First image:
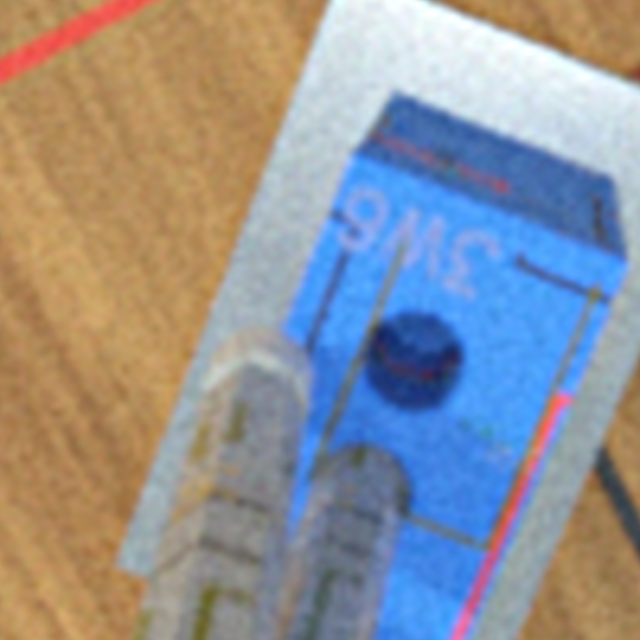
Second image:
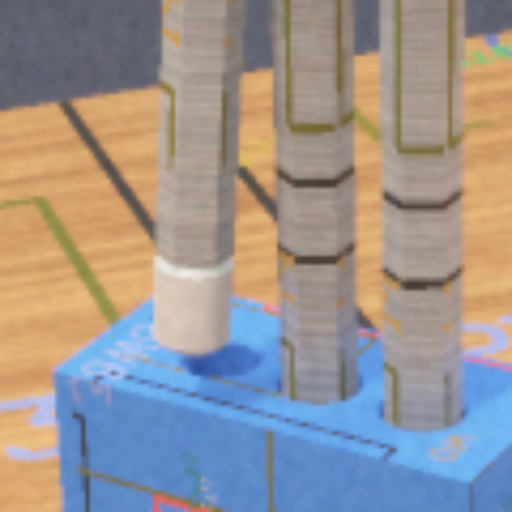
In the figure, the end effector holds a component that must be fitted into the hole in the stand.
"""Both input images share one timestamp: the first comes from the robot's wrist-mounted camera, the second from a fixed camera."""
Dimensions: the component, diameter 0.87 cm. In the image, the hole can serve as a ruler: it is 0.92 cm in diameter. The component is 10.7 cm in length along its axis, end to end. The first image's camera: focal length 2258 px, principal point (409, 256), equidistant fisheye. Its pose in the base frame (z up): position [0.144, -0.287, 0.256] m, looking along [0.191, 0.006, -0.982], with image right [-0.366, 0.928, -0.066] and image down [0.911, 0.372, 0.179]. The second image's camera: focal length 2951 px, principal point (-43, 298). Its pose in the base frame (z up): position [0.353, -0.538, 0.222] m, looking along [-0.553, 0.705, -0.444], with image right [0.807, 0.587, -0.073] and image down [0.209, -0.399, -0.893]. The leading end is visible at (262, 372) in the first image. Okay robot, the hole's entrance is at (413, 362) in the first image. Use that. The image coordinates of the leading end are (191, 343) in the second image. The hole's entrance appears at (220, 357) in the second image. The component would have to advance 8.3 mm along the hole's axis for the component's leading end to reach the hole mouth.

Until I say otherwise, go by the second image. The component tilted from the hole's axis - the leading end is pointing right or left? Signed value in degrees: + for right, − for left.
-4

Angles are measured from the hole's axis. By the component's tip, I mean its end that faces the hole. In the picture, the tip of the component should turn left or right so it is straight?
right

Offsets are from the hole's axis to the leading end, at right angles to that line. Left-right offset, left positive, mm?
3.3 mm

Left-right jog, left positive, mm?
-3.3 mm

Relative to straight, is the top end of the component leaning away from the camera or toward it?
It leans 3 degrees away from the camera.

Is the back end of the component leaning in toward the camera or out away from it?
away

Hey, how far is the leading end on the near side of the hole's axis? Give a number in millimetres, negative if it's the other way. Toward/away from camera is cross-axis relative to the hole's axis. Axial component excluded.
12.0

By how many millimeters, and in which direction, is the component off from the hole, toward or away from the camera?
12.0 mm toward the camera
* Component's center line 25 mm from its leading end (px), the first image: (241, 469)
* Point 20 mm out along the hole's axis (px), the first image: (397, 419)
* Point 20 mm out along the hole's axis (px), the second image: (214, 200)
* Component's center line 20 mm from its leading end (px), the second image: (197, 175)
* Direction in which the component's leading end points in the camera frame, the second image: [0.00, 0.92, 0.40]
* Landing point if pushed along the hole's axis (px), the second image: (193, 408)
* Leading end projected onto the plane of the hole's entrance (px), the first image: (274, 351)
